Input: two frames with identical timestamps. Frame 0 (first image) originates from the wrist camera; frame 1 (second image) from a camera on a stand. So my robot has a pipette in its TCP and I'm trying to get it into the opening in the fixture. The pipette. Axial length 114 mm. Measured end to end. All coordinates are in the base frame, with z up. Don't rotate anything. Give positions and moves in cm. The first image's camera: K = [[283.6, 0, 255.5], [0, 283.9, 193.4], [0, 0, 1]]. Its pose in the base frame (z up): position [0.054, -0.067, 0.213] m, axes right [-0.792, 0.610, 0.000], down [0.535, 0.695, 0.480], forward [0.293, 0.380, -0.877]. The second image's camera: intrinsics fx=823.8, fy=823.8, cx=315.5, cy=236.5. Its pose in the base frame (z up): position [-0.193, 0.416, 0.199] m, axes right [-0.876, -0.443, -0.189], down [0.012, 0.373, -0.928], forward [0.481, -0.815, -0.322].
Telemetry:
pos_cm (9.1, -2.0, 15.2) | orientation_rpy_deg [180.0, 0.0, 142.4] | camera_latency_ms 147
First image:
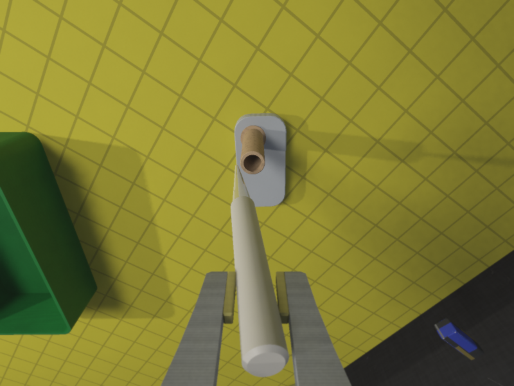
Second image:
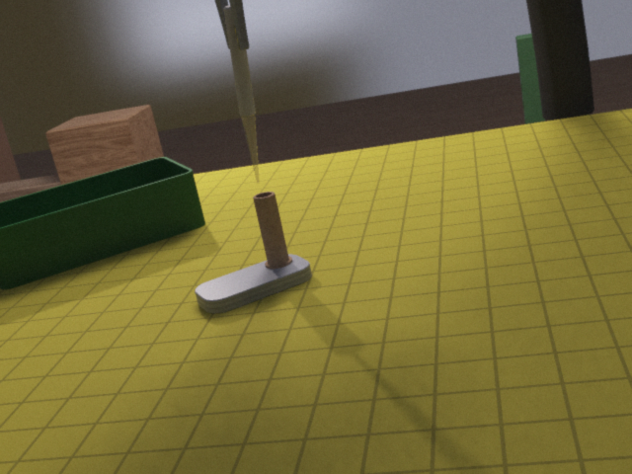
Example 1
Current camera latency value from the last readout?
147 ms
